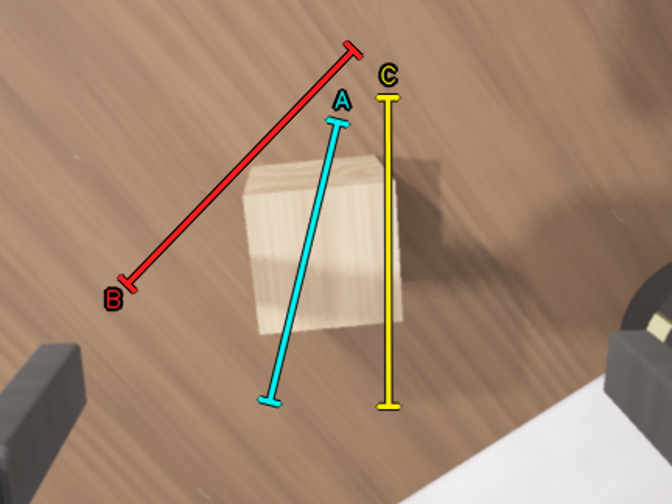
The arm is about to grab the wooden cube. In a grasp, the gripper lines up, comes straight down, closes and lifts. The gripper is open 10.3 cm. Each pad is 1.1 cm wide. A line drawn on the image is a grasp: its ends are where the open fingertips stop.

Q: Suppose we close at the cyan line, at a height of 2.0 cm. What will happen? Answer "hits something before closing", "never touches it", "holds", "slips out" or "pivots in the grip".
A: holds
